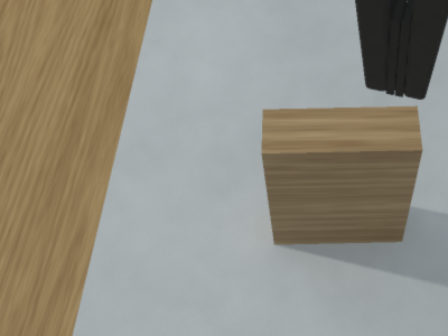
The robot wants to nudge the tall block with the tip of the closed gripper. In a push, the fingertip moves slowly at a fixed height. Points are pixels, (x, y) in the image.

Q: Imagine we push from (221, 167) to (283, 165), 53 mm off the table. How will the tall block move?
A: It slides along with almost no turn.

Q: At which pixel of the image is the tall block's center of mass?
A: (339, 181)

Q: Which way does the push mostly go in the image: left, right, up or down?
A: right
